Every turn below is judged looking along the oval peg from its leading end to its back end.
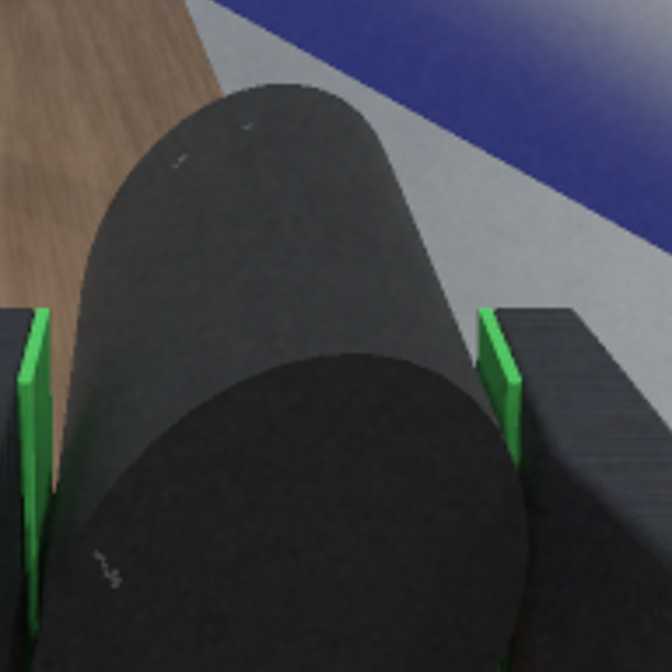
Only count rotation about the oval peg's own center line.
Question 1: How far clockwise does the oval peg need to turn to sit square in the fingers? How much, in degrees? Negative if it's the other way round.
31

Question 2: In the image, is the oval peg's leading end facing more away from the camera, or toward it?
away
